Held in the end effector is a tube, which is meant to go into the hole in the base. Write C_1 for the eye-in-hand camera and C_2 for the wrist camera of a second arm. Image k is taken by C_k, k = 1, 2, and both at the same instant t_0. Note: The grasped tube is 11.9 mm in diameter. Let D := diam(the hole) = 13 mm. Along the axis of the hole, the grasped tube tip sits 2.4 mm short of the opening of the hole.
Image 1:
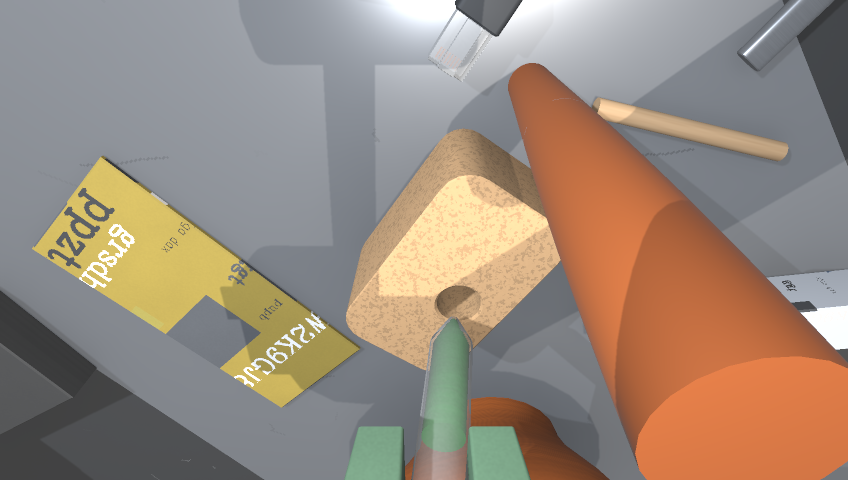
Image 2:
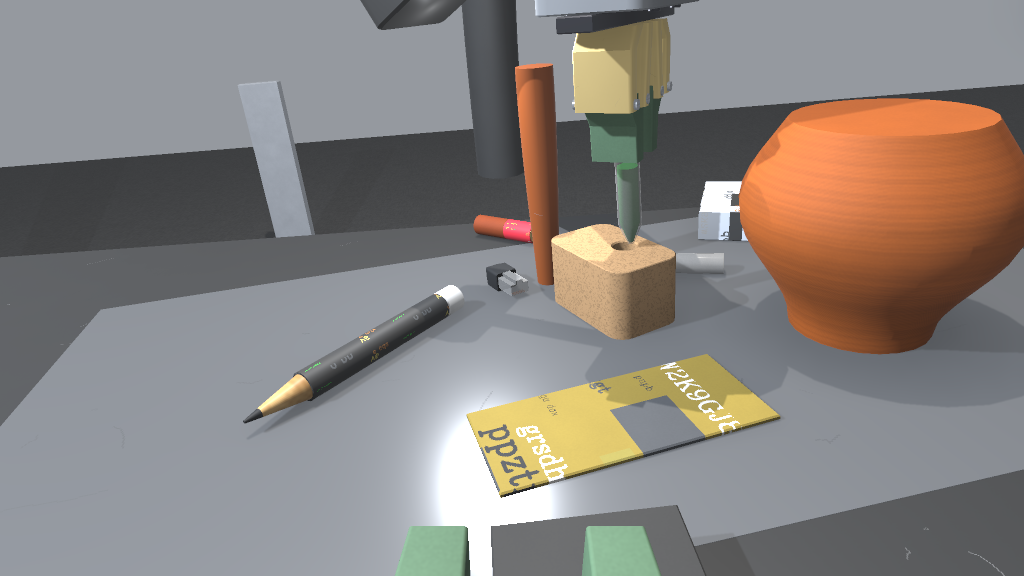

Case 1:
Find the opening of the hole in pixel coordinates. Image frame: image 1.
(458, 305)

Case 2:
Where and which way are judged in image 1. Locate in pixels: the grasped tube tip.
(453, 320)

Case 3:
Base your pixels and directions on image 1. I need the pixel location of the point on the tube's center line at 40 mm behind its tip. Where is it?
(443, 432)

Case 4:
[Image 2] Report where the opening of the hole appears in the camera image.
(624, 245)

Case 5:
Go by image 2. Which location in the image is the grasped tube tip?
(630, 242)

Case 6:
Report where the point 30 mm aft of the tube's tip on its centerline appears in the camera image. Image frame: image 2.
(628, 188)

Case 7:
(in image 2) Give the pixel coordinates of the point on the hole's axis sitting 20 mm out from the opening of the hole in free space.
(624, 208)

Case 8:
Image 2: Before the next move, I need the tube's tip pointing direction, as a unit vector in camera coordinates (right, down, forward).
[0.13, 0.87, 0.48]

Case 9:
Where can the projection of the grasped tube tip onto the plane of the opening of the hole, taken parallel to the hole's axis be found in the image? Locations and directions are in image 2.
(631, 247)

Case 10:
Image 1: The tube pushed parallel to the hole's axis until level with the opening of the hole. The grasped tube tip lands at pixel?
(453, 314)

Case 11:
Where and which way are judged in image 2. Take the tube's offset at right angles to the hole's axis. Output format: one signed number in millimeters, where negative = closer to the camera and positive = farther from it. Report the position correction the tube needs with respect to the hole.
2.6

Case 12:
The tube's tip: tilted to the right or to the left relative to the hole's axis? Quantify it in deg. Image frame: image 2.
Right, 2 deg

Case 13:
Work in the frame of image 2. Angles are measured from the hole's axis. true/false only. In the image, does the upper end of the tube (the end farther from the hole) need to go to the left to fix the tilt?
false

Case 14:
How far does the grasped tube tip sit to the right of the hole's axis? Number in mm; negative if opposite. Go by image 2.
3.1

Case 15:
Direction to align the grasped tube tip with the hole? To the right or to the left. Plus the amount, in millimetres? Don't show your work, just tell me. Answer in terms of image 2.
Left, 3.1 mm

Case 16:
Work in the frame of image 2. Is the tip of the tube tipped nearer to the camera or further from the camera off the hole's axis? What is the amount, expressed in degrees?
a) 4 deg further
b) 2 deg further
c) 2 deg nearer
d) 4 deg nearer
a
